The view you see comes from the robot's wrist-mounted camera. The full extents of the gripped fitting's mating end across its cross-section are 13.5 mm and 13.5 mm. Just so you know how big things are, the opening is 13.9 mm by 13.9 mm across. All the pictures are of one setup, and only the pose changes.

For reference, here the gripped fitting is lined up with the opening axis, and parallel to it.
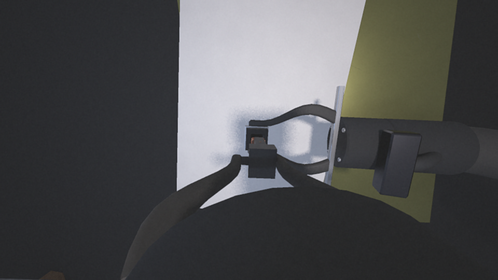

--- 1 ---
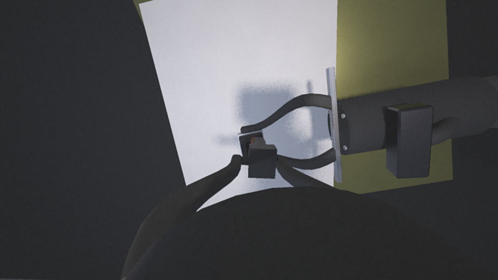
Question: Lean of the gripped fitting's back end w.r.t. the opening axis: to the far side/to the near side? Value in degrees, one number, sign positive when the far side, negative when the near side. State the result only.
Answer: -3.6
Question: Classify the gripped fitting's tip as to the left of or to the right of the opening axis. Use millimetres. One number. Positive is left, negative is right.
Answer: -5.9
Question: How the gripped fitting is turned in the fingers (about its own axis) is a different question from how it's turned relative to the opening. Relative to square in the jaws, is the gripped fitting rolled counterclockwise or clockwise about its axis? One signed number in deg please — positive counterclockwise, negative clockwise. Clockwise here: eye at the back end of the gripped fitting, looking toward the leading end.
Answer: 0.0
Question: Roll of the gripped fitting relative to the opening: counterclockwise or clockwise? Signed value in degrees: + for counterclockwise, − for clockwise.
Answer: -13.7
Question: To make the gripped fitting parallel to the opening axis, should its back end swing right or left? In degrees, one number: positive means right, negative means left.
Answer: 0.9
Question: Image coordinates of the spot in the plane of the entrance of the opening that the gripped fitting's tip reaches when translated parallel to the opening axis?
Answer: [257, 143]
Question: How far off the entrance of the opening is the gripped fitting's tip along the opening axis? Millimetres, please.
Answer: Hard to tell from this far: probably 0 to 12 mm. A closer look would settle it.

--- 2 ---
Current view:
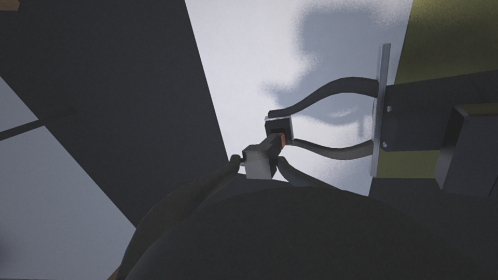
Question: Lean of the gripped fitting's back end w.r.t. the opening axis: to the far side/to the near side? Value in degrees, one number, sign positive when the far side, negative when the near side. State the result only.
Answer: -9.9
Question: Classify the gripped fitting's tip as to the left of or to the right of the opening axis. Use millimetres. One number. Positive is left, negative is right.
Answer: -0.9
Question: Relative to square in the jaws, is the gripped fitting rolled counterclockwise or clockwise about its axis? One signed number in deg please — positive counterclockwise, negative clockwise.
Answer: 13.0
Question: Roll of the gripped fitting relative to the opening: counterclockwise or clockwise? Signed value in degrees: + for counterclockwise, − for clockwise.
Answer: 0.5
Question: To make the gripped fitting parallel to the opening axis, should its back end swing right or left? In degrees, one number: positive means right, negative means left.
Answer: 11.5
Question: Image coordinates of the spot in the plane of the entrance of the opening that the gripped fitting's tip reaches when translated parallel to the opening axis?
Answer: [279, 136]
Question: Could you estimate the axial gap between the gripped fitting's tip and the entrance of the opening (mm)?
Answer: 6.5 mm

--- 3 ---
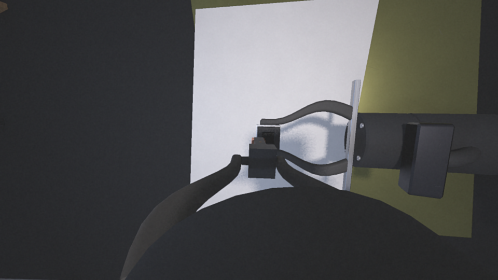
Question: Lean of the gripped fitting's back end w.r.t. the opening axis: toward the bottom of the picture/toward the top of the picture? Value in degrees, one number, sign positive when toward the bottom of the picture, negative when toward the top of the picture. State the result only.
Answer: 4.0
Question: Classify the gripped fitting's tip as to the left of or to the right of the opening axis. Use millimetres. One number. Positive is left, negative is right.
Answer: 11.8
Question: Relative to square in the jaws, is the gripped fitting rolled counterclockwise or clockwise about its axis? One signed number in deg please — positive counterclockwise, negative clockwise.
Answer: 0.0
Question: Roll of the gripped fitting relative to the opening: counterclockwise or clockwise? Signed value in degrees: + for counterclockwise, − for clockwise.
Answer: -1.4
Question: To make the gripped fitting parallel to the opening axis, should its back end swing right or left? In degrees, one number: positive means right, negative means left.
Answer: -4.4
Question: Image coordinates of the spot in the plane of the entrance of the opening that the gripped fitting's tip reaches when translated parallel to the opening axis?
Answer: [257, 142]
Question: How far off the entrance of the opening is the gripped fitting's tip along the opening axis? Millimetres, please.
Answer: Hard to tell when looking along the axis: probably 2 to 23 mm. A look from the side would help.
